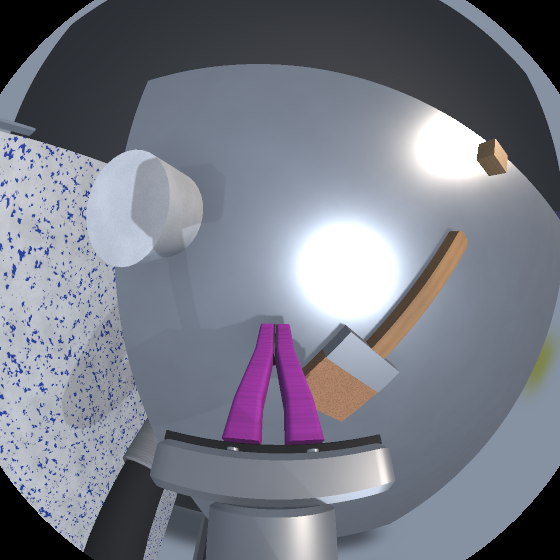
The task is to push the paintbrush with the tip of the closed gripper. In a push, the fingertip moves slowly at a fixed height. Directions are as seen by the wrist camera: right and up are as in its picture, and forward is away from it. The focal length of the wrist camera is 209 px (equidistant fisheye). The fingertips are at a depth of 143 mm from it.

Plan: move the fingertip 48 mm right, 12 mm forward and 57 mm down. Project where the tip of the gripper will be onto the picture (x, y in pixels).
[332, 392]

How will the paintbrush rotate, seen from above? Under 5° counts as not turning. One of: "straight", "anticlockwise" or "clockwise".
anticlockwise
